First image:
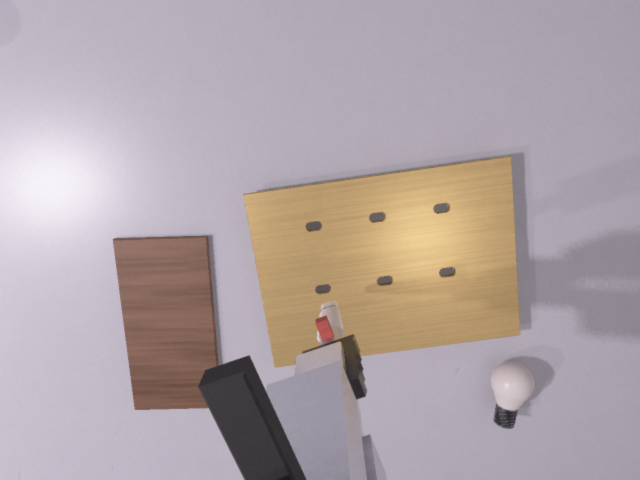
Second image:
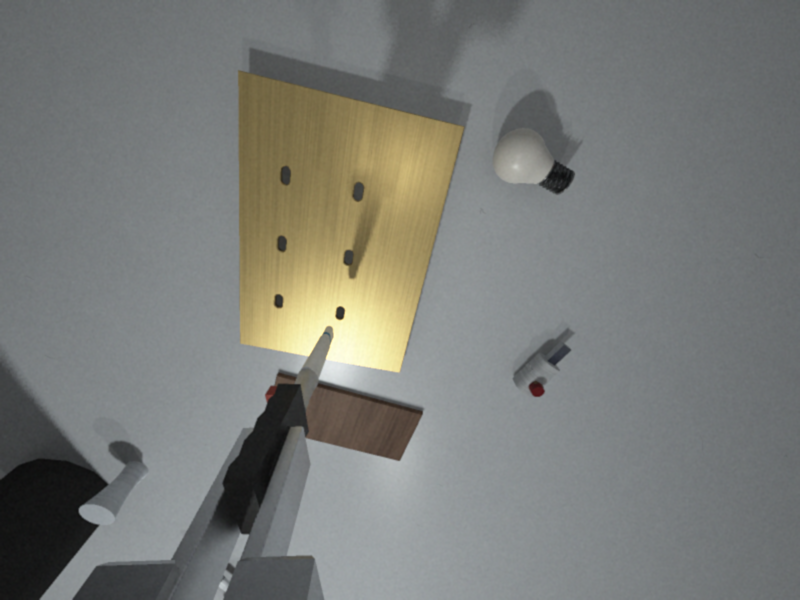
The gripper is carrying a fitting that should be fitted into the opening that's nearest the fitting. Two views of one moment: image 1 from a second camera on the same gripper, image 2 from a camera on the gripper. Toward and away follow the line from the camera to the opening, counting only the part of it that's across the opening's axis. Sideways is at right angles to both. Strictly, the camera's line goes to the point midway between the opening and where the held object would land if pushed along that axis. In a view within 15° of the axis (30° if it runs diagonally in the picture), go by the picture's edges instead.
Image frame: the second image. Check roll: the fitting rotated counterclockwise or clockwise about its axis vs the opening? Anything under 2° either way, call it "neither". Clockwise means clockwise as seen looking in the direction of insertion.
counterclockwise
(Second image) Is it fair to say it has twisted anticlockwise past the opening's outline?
Yes
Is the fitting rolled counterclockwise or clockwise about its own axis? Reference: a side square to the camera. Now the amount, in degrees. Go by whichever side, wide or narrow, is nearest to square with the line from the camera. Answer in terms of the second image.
counterclockwise, 26.8°
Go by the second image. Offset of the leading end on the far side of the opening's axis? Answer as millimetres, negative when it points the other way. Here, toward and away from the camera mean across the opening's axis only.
-2.5
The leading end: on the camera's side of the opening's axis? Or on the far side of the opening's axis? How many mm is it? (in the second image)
camera's side, 2.5 mm
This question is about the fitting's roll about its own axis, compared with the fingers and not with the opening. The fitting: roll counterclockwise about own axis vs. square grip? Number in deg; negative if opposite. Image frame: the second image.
0.0
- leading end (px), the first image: (329, 305)
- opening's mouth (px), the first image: (323, 289)
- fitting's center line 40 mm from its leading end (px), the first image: (330, 340)
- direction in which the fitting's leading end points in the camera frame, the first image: [0.00, -0.22, 0.98]
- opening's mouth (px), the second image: (340, 313)
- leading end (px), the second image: (329, 332)
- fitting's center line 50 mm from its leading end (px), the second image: (293, 408)
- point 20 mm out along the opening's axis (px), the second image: (332, 331)
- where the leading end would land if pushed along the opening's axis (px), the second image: (340, 309)
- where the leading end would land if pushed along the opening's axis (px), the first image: (328, 288)
